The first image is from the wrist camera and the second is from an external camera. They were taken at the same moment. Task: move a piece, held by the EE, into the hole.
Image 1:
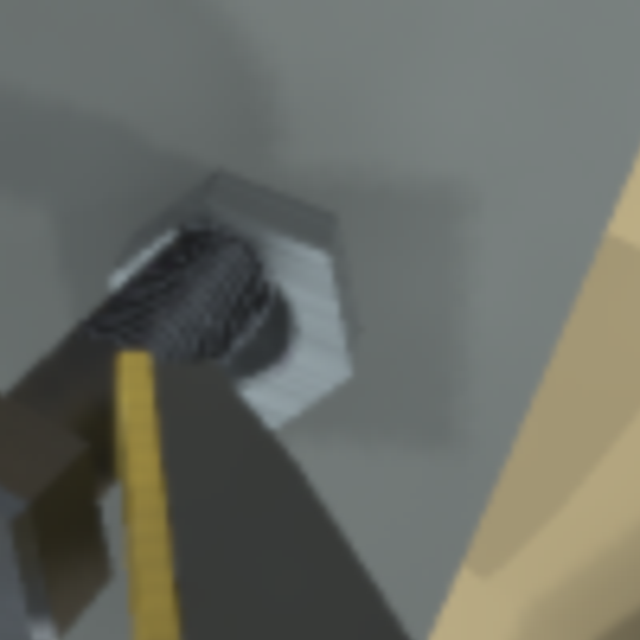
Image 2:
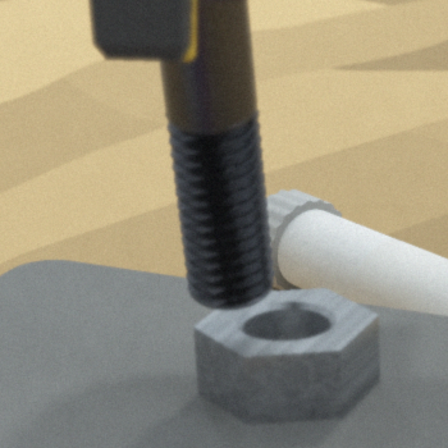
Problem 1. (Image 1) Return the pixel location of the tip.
(218, 278)
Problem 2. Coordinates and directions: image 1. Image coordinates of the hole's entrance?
(230, 325)
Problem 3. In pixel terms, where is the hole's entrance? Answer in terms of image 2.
(286, 320)
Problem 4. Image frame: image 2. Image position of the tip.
(231, 286)
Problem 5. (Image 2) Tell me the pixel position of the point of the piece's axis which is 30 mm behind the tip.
(205, 49)
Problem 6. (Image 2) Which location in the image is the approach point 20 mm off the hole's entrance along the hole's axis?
(278, 152)
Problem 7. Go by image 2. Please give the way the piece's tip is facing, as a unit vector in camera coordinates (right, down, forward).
[0.07, 0.76, 0.64]
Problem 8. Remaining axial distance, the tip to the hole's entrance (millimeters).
4.3 mm
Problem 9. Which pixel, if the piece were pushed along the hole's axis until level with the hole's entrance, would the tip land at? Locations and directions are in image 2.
(233, 321)
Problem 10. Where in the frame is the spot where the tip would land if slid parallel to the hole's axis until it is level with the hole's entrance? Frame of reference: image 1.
(226, 257)
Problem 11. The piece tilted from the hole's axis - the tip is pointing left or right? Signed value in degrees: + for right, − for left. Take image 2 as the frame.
2
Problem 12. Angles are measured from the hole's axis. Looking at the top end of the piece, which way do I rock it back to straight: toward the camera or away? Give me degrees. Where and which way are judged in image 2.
Away from the camera, 14°
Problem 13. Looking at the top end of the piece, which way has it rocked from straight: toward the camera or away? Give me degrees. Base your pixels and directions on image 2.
Toward the camera, 14°
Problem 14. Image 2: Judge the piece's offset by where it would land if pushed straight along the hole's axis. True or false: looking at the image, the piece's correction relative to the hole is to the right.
True
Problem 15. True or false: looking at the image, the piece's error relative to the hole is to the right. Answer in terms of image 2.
False
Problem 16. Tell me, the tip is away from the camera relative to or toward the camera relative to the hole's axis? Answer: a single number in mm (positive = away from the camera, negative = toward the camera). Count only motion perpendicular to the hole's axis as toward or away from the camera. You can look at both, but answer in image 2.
0.6
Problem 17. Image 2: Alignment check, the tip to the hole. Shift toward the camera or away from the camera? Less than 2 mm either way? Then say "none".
none
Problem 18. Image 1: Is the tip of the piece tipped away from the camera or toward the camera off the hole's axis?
Toward
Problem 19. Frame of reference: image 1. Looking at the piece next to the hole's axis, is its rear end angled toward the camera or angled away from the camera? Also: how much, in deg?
Away, 4°
